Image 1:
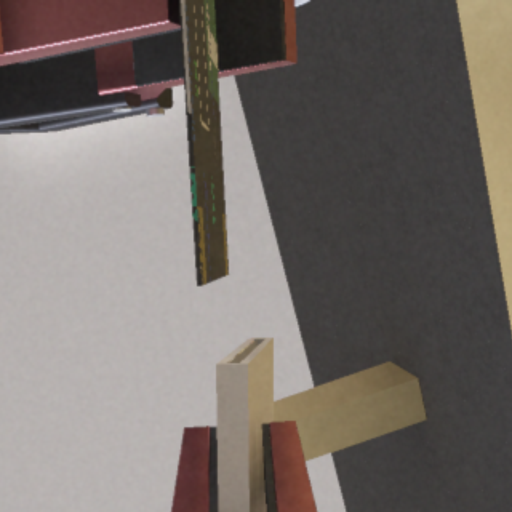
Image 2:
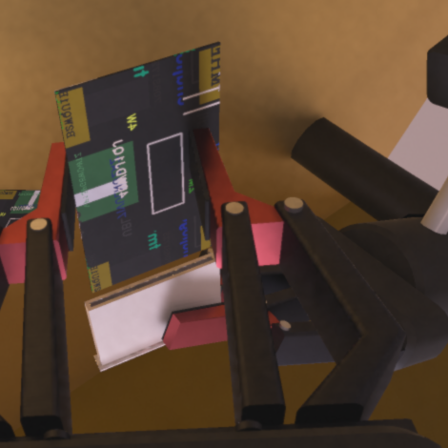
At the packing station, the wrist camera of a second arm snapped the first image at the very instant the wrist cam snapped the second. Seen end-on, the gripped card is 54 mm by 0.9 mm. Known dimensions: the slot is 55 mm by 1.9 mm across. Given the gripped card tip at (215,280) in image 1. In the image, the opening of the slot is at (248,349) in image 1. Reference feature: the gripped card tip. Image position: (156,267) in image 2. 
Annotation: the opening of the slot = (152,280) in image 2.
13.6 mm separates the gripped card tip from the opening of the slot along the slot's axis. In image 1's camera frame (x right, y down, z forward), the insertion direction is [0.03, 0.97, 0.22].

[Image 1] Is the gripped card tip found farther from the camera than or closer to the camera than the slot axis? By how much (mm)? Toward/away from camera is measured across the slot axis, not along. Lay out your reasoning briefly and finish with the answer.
Image 1: tip at (215,280), slot at (248,349)
Image 2: tip at (156,267), slot at (152,280)
Let g be the gap along the axis, d the offset away from image 1's camera, and s the offset to the right in image 1
s ≈ -6.4 mm
In image 1 it looks 13.6 mm out along the axis: 1.0 g + 0.09 d = 13.6
In image 2 it looks 2.1 mm across the axis (right is positive): -0.9 d - 0.43 s = 2.1
Solving: g = 13.5 mm, d = 0.7 mm
Answer: 0.7 mm farther
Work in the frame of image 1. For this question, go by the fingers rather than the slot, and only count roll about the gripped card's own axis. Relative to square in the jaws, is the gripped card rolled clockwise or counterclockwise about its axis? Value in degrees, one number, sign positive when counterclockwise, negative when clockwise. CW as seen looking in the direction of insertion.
23
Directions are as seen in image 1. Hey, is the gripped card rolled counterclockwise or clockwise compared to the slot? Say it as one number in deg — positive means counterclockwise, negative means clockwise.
2
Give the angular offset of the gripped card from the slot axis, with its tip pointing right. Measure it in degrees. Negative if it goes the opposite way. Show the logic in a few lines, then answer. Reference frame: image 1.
Tip at (215,280)
50 mm back along its center line: (199,3)
If it were straight, that would be at (210,4)
The difference has a component of 11.0 px left
At about 5.42 px/mm, that's 11.0 / 5.42 = 2.0 mm
Its back end leans asin(2.0 / 50) = 2° that way, so its tip points right
Answer: 2
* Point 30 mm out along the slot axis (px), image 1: (247,191)
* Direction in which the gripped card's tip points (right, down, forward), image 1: [0.07, 0.97, 0.24]
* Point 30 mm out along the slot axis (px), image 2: (144,225)
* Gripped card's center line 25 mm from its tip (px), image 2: (152,219)
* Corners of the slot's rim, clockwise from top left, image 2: (90,303), (210,256), (212,259), (92,306)
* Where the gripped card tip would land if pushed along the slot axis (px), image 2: (159,291)
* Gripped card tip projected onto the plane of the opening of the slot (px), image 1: (216,349)
